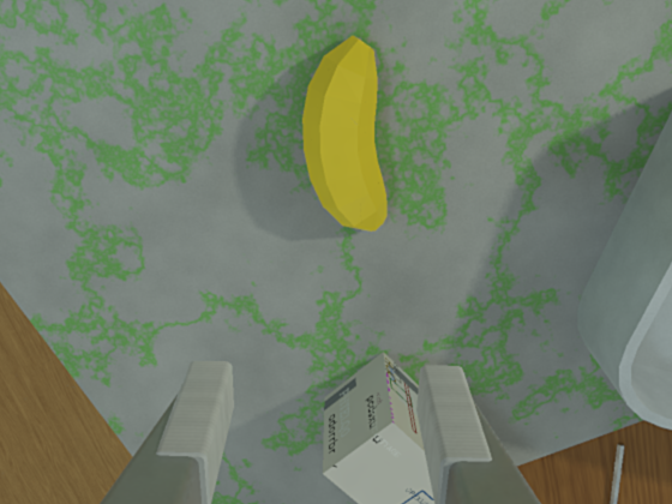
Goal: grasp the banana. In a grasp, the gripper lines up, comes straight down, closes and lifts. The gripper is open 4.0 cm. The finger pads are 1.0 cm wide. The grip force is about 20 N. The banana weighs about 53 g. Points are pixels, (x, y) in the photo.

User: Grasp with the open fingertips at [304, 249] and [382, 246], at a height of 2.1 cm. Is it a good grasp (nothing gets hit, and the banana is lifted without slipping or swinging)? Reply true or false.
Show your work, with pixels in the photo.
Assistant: Way in: clear.
Between the pads: nothing. They close 0.6 cm to the side of it.
Answer: false
